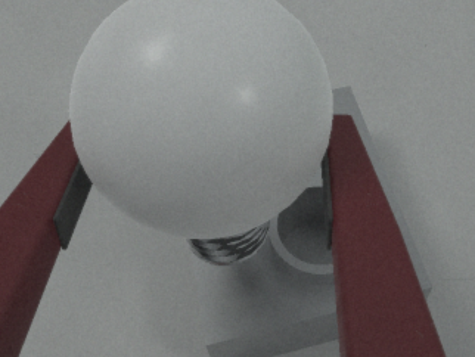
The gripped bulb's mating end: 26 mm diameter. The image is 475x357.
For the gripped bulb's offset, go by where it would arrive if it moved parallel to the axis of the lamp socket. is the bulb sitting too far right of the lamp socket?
no
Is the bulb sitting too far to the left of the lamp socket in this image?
Yes
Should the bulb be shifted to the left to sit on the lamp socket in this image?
No
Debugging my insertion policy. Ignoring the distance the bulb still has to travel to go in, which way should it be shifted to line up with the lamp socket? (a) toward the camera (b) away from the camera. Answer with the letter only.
b
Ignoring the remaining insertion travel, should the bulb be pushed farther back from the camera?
Yes.
